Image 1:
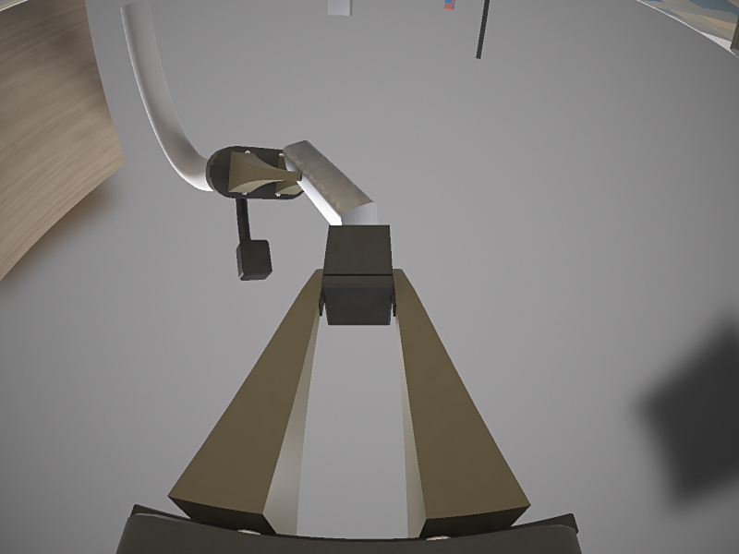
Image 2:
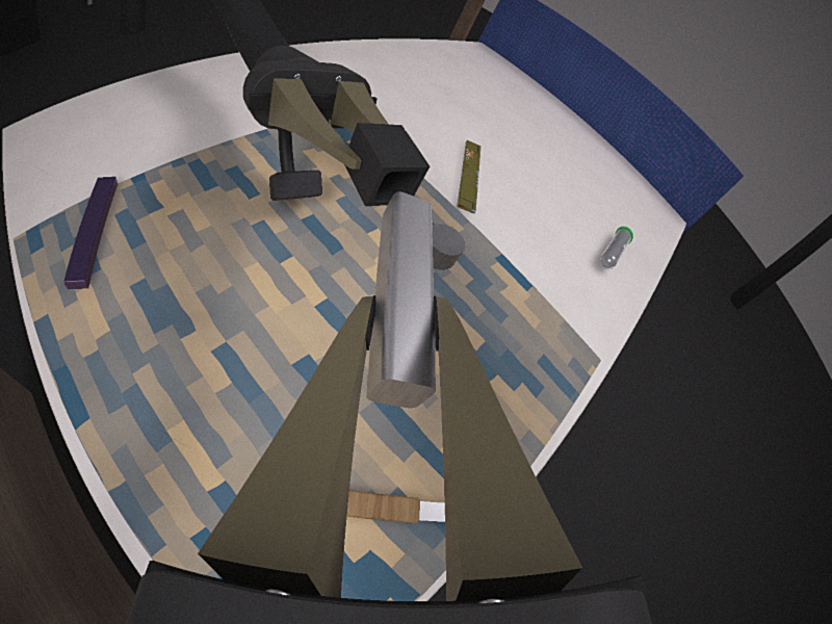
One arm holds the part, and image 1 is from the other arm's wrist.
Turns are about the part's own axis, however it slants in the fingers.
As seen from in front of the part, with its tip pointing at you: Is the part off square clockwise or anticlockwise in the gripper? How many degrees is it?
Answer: Anticlockwise, 25°

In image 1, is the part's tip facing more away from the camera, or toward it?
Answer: Toward

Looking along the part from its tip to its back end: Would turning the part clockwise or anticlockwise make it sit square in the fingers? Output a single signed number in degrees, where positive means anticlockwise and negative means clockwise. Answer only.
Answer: -25
